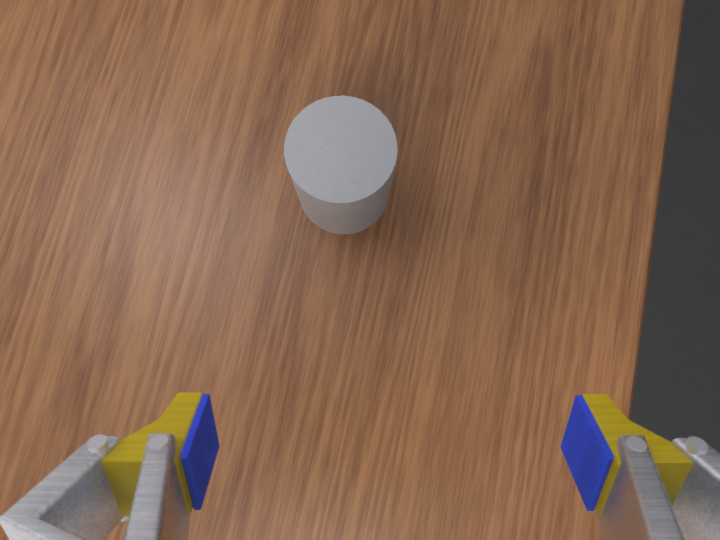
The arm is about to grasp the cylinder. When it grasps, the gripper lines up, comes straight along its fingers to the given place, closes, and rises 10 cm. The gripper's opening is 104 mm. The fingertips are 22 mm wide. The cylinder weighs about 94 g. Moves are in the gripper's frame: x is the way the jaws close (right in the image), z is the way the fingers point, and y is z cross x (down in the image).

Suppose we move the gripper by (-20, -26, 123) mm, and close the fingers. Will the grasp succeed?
Yes.

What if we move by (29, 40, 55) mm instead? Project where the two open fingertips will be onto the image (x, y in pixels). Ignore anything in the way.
(327, 389) and (569, 390)

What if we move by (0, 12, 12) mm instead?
(229, 418) and (546, 419)

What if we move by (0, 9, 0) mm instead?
(219, 441) and (561, 442)

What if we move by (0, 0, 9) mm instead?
(222, 398) and (557, 399)

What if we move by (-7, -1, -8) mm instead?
(183, 438) and (552, 440)

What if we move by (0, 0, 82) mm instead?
(261, 276) and (501, 277)
